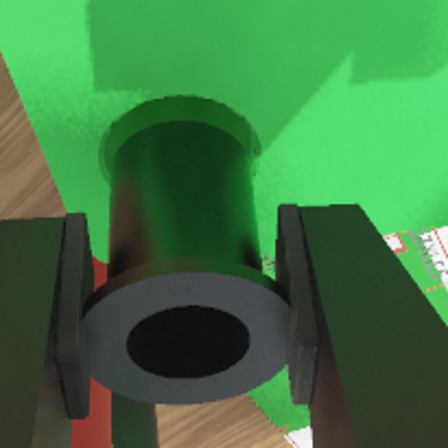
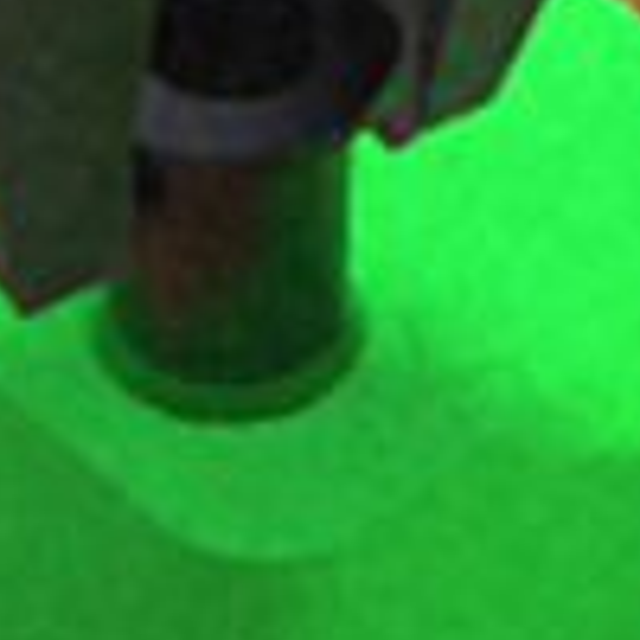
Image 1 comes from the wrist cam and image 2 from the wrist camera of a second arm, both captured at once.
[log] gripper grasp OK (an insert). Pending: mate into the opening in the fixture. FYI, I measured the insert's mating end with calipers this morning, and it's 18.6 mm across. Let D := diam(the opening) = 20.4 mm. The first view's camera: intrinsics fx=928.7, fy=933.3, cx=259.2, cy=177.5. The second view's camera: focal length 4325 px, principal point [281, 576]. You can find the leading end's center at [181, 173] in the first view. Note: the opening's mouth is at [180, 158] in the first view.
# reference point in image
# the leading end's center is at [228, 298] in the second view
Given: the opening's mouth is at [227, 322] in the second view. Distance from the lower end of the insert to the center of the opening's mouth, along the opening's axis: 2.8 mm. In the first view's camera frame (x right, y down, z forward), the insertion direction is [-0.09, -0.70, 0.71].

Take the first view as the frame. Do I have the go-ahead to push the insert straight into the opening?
Yes. It's lined up and straight, so slide it straight in.
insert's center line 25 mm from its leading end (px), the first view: [188, 327]
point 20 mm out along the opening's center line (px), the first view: [185, 273]
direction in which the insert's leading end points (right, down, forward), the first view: [-0.09, -0.70, 0.71]
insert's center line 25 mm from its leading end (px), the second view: [229, 58]
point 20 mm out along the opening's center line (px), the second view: [227, 135]
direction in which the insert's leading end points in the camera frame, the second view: [-0.01, 0.64, 0.77]
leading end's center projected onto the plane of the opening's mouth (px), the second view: [228, 323]
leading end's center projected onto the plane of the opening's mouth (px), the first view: [180, 158]
